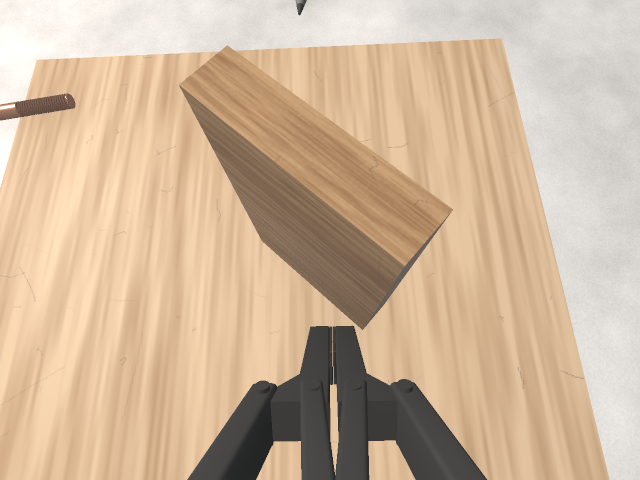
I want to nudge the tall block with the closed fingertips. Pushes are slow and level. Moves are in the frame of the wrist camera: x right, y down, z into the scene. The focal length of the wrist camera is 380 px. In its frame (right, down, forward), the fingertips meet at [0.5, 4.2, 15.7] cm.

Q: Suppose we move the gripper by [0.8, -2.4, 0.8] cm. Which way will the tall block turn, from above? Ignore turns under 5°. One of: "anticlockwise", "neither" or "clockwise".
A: anticlockwise

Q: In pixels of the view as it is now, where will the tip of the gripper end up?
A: [350, 280]
